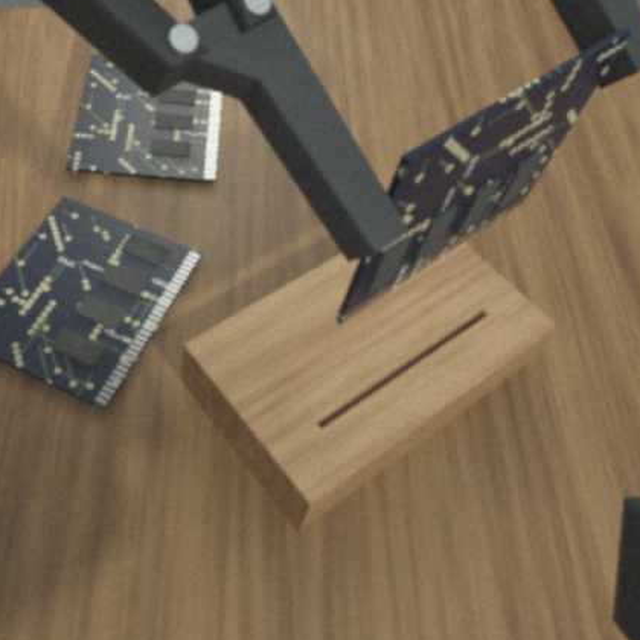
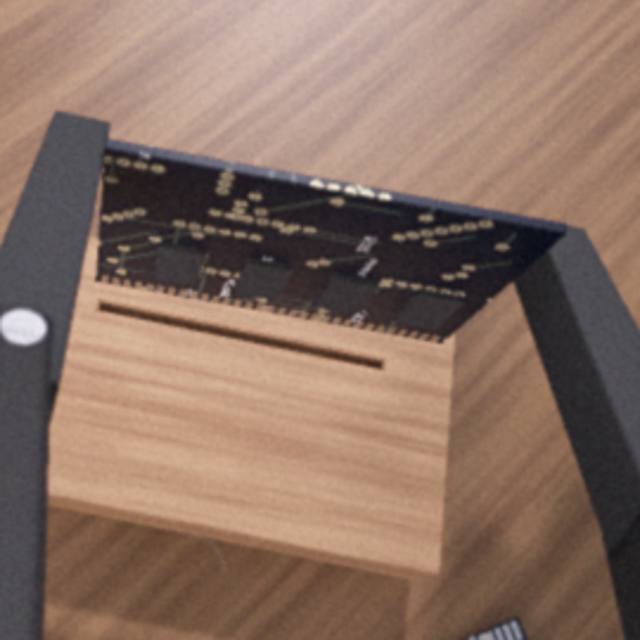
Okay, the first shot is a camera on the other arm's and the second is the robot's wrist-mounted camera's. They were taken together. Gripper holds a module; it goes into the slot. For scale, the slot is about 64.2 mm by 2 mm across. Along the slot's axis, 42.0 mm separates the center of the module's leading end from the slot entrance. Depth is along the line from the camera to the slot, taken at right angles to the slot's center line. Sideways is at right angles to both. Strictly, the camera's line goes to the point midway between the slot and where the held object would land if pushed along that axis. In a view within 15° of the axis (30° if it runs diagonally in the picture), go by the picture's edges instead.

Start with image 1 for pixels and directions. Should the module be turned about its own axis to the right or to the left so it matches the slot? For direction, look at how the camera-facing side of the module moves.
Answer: left
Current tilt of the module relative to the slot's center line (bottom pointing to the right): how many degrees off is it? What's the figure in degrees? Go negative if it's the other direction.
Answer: -2
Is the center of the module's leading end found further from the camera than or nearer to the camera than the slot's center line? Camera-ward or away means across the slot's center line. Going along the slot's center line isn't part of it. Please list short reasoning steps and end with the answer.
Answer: Image 1: bottom at x=435, y=257, slot at x=407, y=364
Image 2: bottom at x=269, y=309, slot at x=242, y=335
Let g be the gap along the axis, d the offset away from image 1's camera, and s the offset to the right in image 1
s ≈ -5.4 mm
In image 1 it looks 25.6 mm out along the axis: 0.56 g + 0.83 d + 0.02 s = 25.6
In image 2 it looks 6.5 mm out along the axis: 0.29 g - 0.68 d + 0.68 s = 6.5
Solving: g = 41.7 mm, d = 2.8 mm
=> further
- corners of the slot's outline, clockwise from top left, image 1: x=318, y=420, x=481, y=310, x=486, y=315, x=323, y=426
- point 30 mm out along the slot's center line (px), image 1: x=438, y=303
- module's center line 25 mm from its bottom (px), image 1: x=472, y=189
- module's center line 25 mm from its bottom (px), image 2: x=297, y=260
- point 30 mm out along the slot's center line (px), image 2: x=264, y=296
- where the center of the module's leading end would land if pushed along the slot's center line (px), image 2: x=237, y=362
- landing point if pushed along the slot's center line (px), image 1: x=392, y=349
